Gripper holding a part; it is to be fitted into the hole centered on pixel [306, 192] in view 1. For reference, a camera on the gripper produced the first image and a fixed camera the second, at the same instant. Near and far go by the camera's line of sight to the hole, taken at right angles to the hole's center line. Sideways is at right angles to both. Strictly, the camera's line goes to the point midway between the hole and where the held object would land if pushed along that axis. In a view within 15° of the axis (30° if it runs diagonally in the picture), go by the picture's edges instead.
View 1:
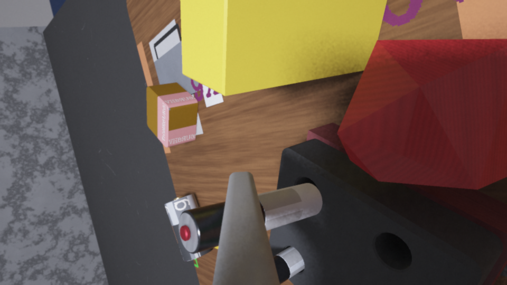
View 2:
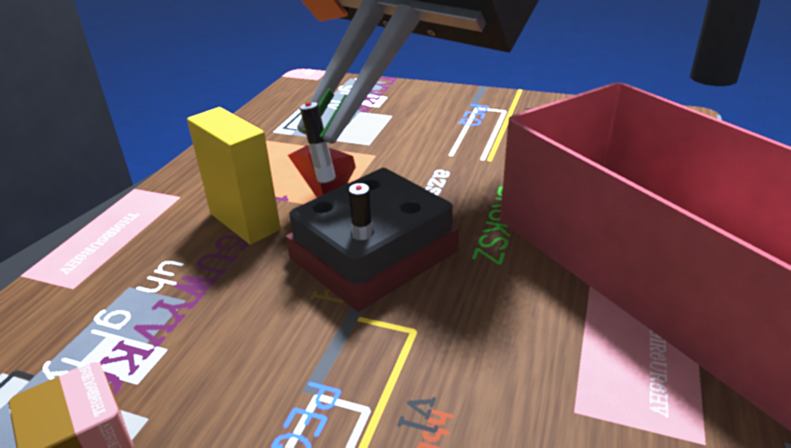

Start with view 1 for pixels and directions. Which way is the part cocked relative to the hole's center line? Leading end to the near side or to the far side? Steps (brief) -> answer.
If it were straight, the part would be seen about 49° from end-on
It's seen about 44° from end-on
Its back end leans 49 - 44 = 5° to the near side, so its leading end points to the far side
Answer: far side
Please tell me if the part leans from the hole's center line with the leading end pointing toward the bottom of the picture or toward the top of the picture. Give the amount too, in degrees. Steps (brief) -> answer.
Leading end at (310, 199)
30 mm back along its center line: (234, 219)
If it were straight, that would be at (235, 236)
The difference has a component of 15.0 px toward the top of the picture
At about 3.8 px/mm, that's 15.0 / 3.8 = 3.9 mm
Its back end leans asin(3.9 / 30) = 7° that way, so its leading end points toward the bottom of the picture
Answer: down, 7°
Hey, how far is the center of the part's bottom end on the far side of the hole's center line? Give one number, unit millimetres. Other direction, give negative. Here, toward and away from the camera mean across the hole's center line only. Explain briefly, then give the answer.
View 1: leading end at (310, 199), hole at (306, 192)
View 2: leading end at (326, 178), hole at (322, 206)
Let g be the gap along the axis, d the offset away from view 1's camera, and s the offset downward in view 1
s ≈ 2.5 mm
In view 1 it looks -0.2 mm out along the axis: 0.75 g + 0.66 d - 0.01 s = -0.2
In view 2 it looks 15.7 mm out along the axis: 0.84 g - 0.53 d - 0.07 s = 15.7
Solving: g = 10.9 mm, d = -12.7 mm
Answer: -12.7
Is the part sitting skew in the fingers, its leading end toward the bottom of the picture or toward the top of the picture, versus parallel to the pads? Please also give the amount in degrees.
down, 9°
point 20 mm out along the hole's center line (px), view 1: (266, 211)
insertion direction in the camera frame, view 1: [0.78, -0.24, 0.58]
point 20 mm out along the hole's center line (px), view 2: (319, 176)
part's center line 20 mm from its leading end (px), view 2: (318, 146)
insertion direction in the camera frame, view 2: [0.04, 0.82, 0.57]
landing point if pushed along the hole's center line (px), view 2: (328, 194)
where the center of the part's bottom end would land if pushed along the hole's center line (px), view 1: (331, 188)
